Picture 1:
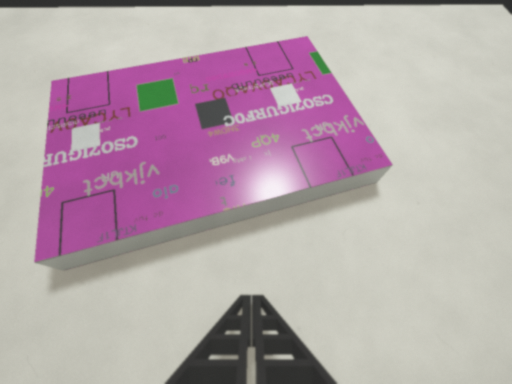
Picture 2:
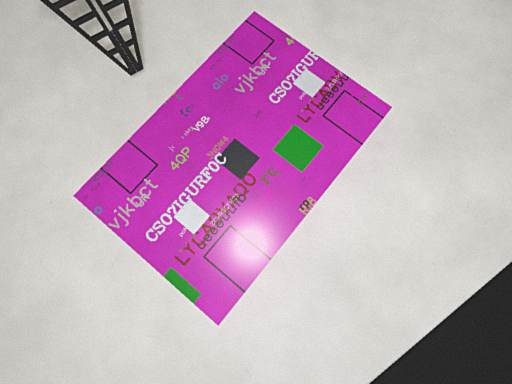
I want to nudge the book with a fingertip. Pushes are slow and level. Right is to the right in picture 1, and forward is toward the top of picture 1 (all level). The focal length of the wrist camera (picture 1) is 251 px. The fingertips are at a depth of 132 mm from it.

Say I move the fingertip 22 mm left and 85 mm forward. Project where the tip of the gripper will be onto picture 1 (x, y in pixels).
[219, 162]

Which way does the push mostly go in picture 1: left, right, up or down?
up

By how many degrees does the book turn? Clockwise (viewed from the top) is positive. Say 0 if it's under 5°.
0

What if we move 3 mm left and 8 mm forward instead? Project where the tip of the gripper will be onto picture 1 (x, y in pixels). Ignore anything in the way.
[246, 281]
